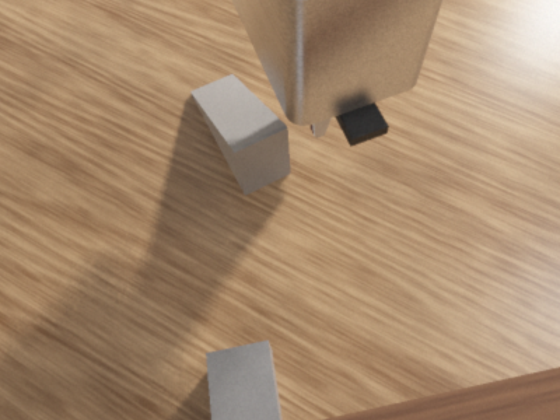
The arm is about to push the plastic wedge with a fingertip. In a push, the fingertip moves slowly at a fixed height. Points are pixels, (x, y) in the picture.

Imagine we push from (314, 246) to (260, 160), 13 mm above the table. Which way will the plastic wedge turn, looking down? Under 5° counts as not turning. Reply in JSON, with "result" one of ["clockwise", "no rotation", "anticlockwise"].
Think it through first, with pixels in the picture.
In the picture, it goes mostly up.
The center of mass is at (243, 131).
The push's line passes through the center of mass.
Pushing up, through the center of mass, slides it with almost no turn.
Answer: {"result": "no rotation"}
